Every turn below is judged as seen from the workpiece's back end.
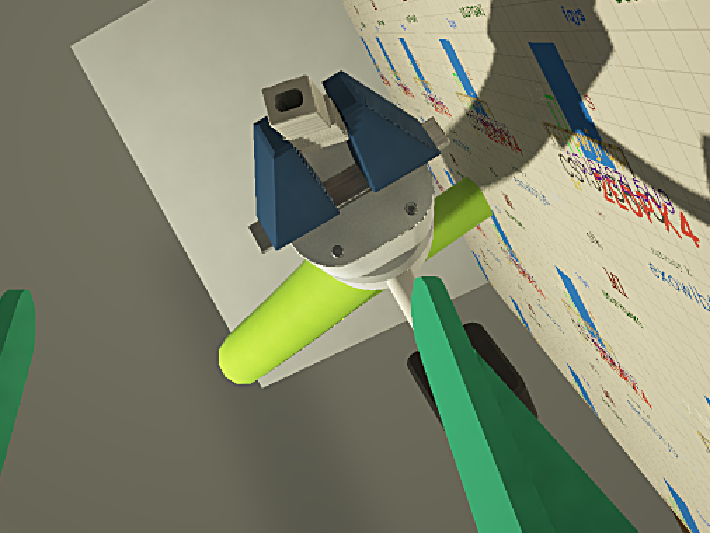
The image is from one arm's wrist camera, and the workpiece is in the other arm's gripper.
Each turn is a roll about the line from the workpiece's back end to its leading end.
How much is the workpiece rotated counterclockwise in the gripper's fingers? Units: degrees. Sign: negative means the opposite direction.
16
